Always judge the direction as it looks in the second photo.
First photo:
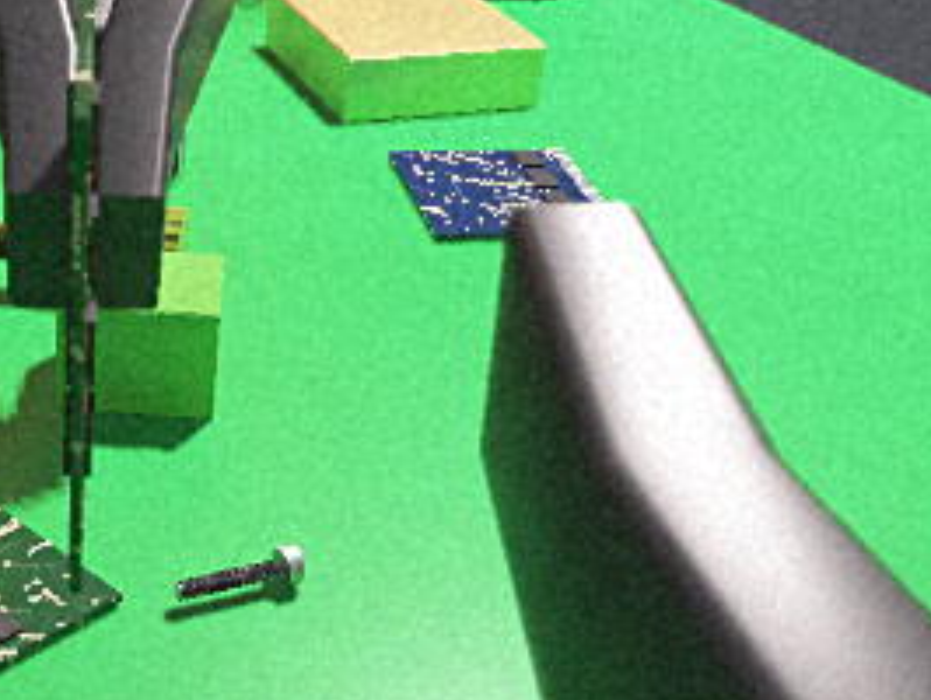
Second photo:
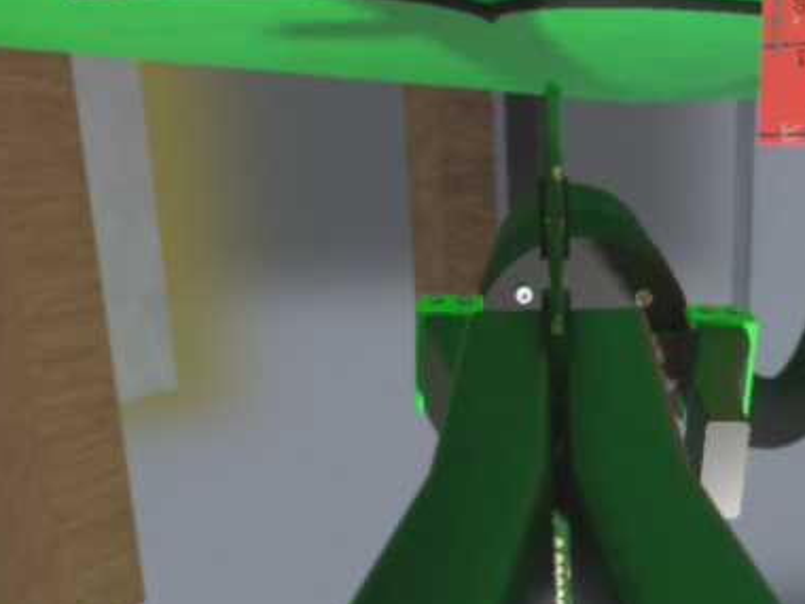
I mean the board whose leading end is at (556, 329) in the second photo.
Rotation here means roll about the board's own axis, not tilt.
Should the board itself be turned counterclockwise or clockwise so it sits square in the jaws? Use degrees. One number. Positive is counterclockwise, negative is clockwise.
0
